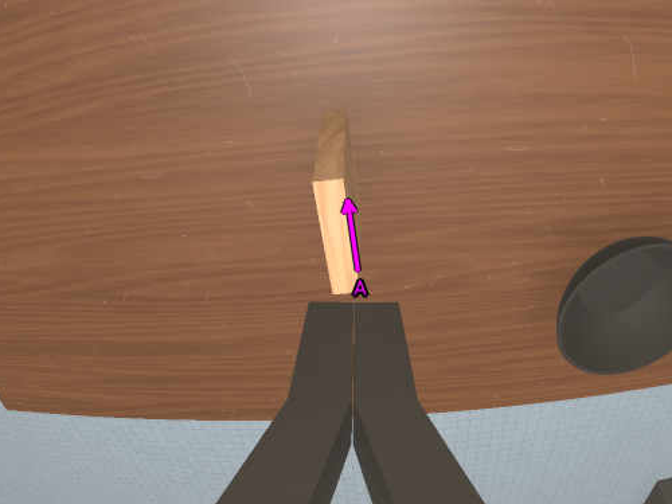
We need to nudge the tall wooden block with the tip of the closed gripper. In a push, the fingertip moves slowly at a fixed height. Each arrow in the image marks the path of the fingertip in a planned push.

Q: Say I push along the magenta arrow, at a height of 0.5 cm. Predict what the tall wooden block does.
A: It slides along with almost no turn.
